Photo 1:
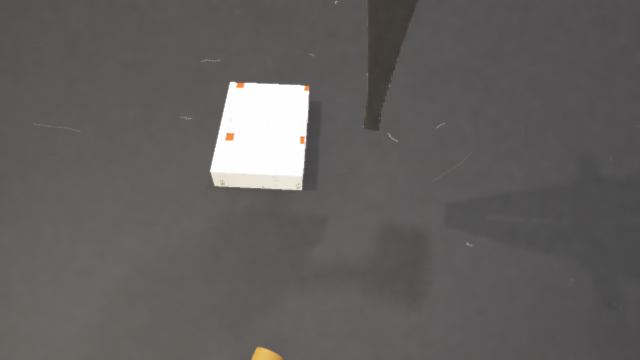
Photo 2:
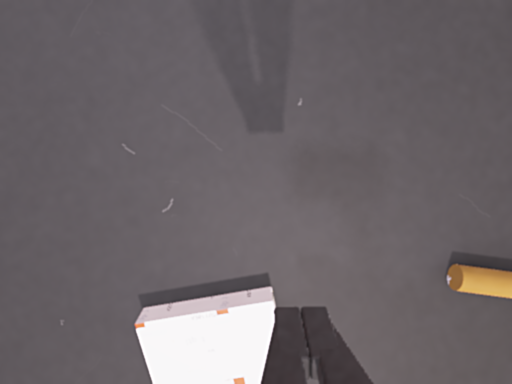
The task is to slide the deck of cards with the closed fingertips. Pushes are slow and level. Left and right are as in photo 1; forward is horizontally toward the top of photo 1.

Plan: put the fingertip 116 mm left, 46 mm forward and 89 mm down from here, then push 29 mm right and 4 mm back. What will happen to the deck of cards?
It slides, and turns counterclockwise by about 10° (seen from above).
